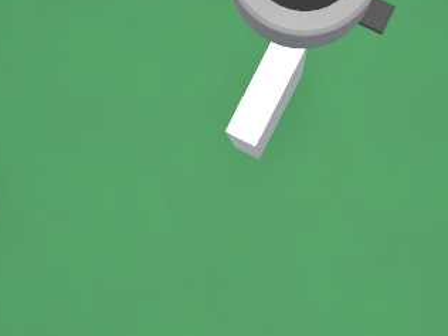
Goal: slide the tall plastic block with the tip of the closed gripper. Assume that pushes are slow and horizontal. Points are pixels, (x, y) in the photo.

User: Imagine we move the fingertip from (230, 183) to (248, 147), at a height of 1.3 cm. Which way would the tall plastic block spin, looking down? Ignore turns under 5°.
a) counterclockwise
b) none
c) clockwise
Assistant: b
